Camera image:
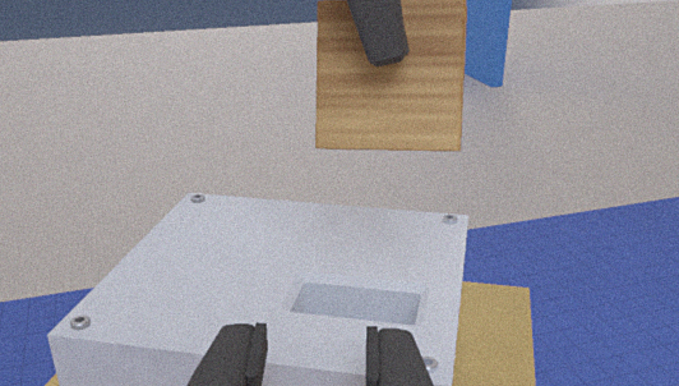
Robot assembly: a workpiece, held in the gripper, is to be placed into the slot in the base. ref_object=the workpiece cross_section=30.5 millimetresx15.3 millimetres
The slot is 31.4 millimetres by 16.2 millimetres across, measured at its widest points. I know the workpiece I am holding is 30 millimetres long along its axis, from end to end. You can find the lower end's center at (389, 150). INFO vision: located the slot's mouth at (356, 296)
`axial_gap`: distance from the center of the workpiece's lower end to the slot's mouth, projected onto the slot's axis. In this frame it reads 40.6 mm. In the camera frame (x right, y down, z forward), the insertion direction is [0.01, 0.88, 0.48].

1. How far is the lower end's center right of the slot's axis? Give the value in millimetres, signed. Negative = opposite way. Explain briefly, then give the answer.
Lower end at (389, 150), slot at (356, 296)
Gap along the axis ≈ 40.6 mm
Pushed straight in, it lands at (384, 306)
Its miss has a component of 28.1 px right
Scale that way ≈ 4.0 px/mm
Offset = 28.1 / 4.0 = 7.0 mm
Final answer: 7.0
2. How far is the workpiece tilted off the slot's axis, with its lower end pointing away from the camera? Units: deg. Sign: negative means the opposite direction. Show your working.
If it were straight, the workpiece would be seen about 71° from end-on
It's seen about 91° from end-on
Its rear end leans 91 - 71 = 20° away from the camera, so its lower end points towards the camera
Final answer: -20
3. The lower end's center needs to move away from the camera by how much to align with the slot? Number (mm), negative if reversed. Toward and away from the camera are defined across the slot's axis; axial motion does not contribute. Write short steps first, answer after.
Lower end at (389, 150), slot at (356, 296)
Gap along the axis ≈ 40.6 mm
Pushed straight in, it lands at (384, 306)
Its miss has a component of 9.0 px towards the camera
Scale that way ≈ 2.11 px/mm
Offset = 9.0 / 2.11 = 4.3 mm
Final answer: 4.3
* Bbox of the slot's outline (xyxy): [288, 275, 421, 321]
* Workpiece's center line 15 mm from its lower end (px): (391, 79)
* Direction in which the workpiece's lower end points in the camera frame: [-0.02, 0.99, 0.14]
